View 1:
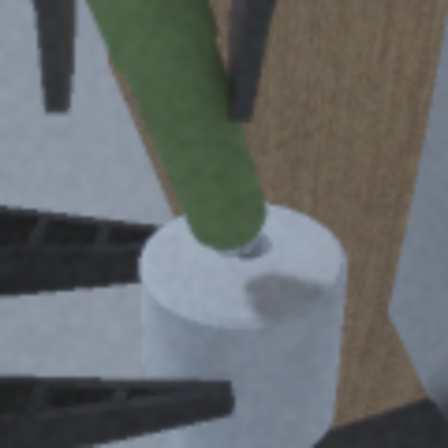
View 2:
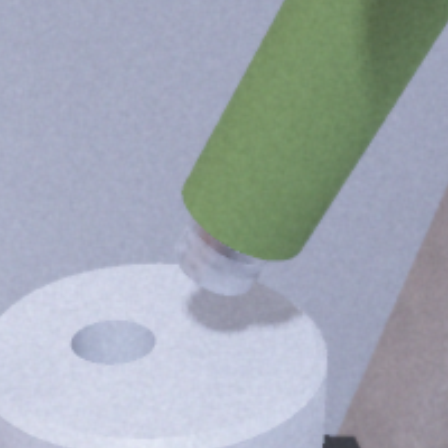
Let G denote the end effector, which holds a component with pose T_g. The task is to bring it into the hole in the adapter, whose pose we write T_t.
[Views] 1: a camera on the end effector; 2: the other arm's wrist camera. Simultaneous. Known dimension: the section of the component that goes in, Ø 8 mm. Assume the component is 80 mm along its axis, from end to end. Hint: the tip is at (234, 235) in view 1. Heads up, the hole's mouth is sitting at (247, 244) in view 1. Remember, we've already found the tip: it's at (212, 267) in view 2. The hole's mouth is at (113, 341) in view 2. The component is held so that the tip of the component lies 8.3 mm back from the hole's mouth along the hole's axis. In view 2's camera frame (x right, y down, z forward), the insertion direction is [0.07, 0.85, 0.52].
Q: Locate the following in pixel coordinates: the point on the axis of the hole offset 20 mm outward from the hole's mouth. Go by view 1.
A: (248, 139)

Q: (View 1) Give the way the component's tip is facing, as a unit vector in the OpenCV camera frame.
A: [0.34, 0.55, 0.76]

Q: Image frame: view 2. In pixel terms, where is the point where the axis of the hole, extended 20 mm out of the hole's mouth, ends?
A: (103, 150)

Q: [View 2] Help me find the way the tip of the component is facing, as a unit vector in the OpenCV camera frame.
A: [-0.36, 0.71, 0.60]

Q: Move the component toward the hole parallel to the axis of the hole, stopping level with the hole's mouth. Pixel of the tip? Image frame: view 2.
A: (212, 344)

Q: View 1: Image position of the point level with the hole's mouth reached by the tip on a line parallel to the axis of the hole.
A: (234, 278)

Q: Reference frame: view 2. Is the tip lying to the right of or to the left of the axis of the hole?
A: right

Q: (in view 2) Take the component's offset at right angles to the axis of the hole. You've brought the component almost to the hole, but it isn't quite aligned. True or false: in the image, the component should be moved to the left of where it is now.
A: True

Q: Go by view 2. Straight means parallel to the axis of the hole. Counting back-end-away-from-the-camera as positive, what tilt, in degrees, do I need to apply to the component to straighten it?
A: 8 degrees

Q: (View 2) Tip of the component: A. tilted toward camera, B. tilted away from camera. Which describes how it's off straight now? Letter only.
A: B

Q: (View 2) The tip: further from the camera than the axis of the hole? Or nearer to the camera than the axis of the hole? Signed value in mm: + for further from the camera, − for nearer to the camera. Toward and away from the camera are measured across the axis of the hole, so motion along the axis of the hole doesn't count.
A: -1

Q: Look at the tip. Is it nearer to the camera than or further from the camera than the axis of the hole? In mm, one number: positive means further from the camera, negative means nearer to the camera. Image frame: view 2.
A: -1

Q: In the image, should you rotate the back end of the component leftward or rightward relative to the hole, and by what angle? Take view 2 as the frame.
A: Leftward, 26°
